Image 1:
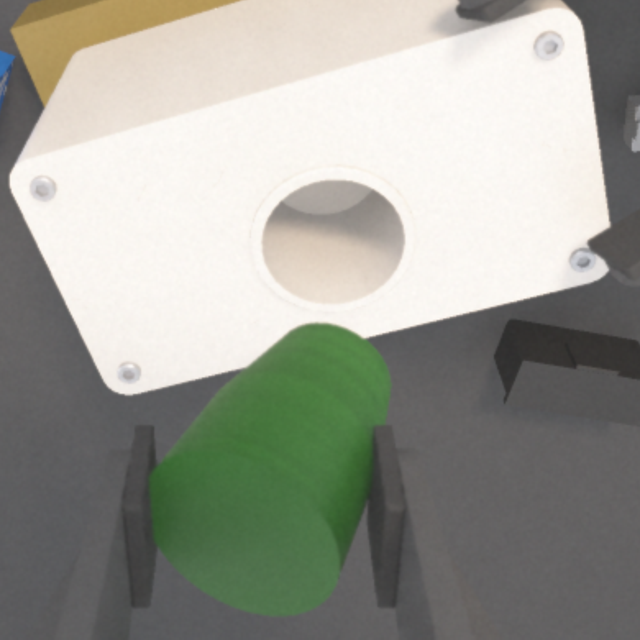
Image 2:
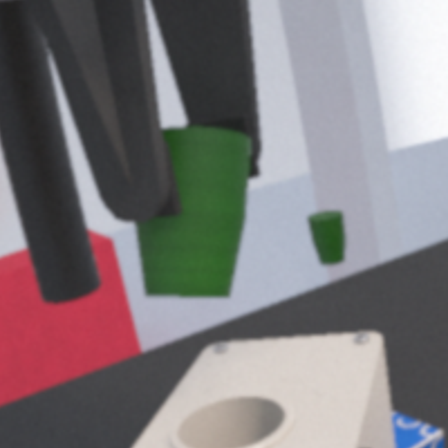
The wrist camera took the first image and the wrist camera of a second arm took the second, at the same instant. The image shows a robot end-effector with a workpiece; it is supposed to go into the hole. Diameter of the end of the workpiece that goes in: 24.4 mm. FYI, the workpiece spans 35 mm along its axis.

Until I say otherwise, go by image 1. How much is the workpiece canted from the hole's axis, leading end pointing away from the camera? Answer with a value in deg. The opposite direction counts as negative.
3.1

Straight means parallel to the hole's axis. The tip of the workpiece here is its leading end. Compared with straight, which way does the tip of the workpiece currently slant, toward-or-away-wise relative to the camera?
Away from the camera

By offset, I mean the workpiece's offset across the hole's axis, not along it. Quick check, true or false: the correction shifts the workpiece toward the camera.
True

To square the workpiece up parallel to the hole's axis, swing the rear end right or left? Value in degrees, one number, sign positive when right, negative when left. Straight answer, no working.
22.2

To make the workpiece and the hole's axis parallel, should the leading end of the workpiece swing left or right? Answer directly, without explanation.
left

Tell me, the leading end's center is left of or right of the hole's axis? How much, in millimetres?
3 mm left

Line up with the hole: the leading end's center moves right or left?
right
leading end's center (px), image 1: (331,374)
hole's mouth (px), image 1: (333,244)
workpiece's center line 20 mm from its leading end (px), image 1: (282,460)
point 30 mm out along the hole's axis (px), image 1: (345,346)
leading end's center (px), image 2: (187,297)
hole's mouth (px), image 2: (230,422)
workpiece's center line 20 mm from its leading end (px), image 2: (190,205)
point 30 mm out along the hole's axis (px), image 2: (202,298)
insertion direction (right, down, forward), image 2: [0.19, 0.92, 0.35]
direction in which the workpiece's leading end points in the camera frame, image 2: [-0.03, 1.00, 0.04]
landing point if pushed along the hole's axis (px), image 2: (215,415)
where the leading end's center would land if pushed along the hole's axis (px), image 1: (321,272)

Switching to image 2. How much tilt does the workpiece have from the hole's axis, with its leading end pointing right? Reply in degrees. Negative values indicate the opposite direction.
-14.3

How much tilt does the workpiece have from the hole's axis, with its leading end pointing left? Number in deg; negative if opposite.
14.3
